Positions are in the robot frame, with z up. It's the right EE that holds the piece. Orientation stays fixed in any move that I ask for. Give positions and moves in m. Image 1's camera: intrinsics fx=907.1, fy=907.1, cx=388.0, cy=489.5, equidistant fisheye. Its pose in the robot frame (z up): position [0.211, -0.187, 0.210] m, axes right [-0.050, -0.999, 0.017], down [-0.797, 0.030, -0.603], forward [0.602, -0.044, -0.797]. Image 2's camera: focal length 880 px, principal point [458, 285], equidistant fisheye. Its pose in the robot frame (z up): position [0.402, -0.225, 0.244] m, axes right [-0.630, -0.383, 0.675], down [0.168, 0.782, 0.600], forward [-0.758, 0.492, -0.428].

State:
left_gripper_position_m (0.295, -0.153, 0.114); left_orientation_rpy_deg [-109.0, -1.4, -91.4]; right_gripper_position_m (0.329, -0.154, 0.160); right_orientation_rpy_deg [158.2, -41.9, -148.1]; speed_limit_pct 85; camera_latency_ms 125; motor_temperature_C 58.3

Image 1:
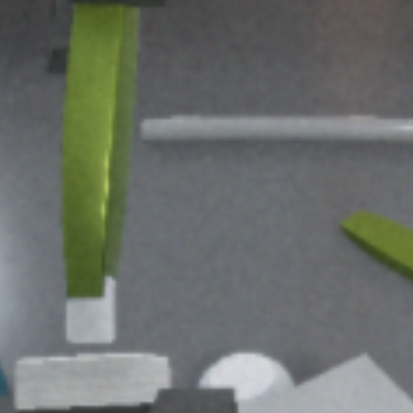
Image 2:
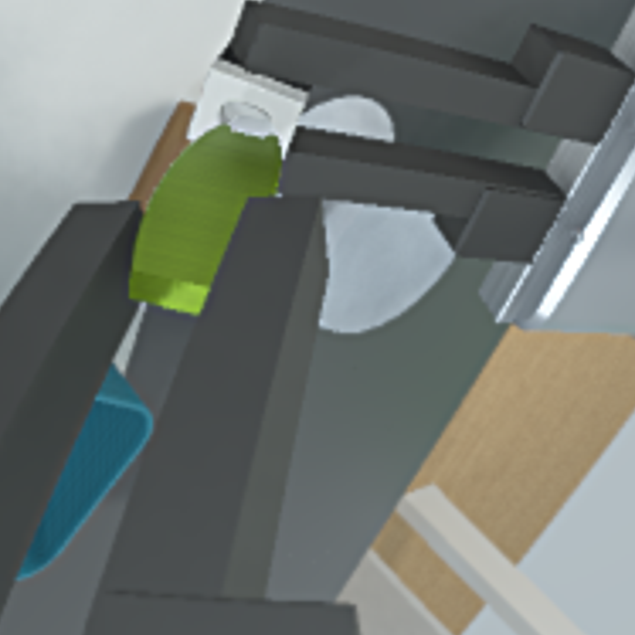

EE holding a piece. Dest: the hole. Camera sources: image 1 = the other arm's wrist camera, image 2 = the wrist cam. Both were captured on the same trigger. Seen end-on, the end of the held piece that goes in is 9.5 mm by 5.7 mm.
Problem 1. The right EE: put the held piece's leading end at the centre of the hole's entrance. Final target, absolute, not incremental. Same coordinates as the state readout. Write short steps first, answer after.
Now at (0.329, -0.154, 0.160)
Move by (0.000, 0.000, -0.003)
x: 0.329 + 0.000 = 0.329
y: -0.154 + 0.000 = -0.154
z: 0.160 - 0.003 = 0.157
Final answer: (0.329, -0.154, 0.157)
